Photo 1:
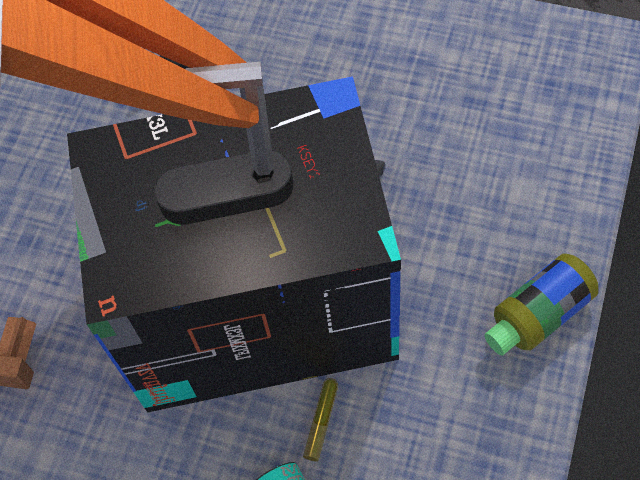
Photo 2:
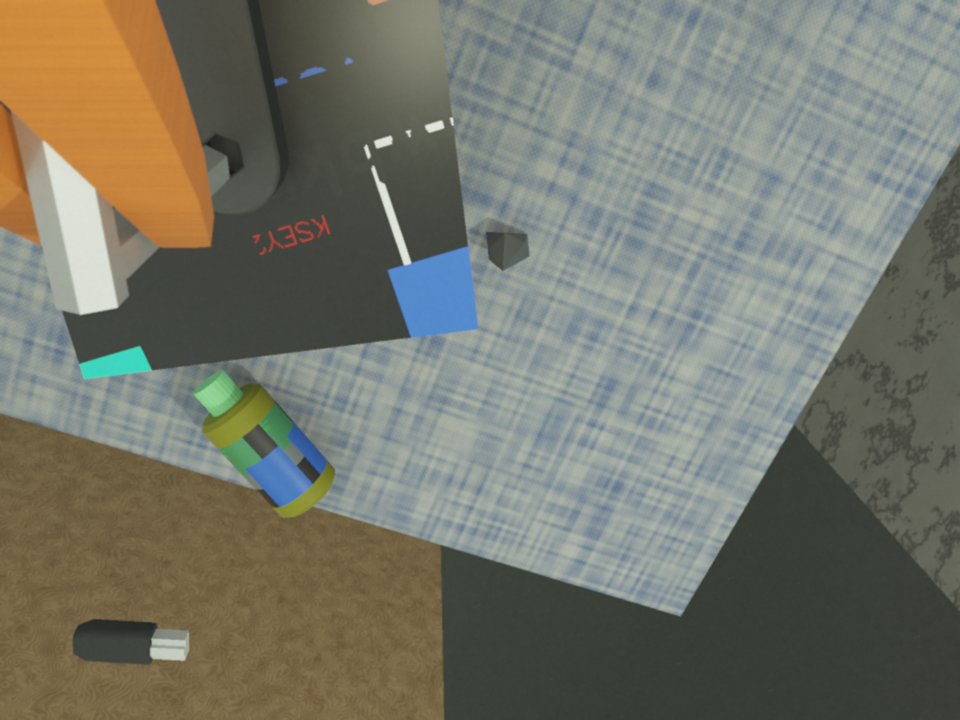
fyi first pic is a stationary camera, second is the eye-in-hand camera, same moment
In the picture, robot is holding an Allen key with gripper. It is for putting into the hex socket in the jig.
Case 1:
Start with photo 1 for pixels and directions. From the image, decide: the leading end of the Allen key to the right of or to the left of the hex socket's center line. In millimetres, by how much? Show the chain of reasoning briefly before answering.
Leading end at [263, 167], hex socket at [262, 173]
Gap along the axis ≈ 5.9 mm
Pushed straight in, it lands at [265, 174]
Its miss has a component of 1.9 px to the right
Scale that way ≈ 2.26 px/mm
Offset = 1.9 / 2.26 = 0.8 mm
Final answer: Right, 0.8 mm
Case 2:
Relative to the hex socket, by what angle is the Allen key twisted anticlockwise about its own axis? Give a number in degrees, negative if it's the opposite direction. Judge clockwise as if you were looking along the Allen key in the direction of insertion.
-6
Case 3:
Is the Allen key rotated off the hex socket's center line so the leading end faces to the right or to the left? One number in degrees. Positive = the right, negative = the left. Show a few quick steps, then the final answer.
Leading end at [263, 167]
50 mm back along its center line: [253, 102]
If it were straight, that would be at [249, 102]
The difference has a component of 4.0 px to the right
At about 2.54 px/mm, that's 4.0 / 2.54 = 1.6 mm
Its rear end leans asin(1.6 / 50) = 2° that way, so its leading end points to the left
Final answer: -2
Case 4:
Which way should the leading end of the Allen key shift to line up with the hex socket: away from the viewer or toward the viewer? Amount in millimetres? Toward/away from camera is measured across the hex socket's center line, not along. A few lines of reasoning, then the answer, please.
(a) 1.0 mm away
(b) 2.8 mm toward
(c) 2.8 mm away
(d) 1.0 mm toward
Photo 1: leading end at [263, 167], hex socket at [262, 173]
Photo 2: leading end at [209, 167], hex socket at [219, 157]
Let g be the gap along the axis, d the offset away from photo 1's camera, and s the offset to the right in photo 1
s ≈ 0.8 mm
In photo 1 it looks 2.2 mm out along the axis: 0.52 g + 0.85 d = 2.2
In photo 2 it looks 2.9 mm out along the axis: 0.28 g - 0.87 d + 0.41 s = 2.9
Solving: g = 5.9 mm, d = -1.0 mm
Final answer: a
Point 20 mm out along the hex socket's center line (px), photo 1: [257, 149]
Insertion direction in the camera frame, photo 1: [0.06, 0.45, 0.89]
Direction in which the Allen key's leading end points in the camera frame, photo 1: [0.03, 0.45, 0.89]
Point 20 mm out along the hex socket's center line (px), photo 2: [195, 174]
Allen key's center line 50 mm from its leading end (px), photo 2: [131, 232]
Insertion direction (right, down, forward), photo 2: [-0.07, -0.38, 0.92]
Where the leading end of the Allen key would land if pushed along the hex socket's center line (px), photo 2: [216, 162]
